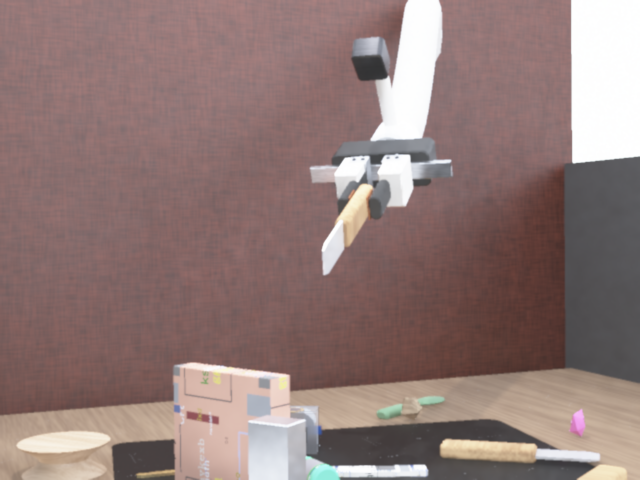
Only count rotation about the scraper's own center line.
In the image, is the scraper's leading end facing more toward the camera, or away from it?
Toward
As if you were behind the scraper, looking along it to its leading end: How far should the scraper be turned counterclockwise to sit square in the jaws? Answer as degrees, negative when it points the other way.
-5
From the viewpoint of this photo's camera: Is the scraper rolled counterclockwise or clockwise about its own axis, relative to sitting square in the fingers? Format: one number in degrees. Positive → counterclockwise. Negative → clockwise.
-5
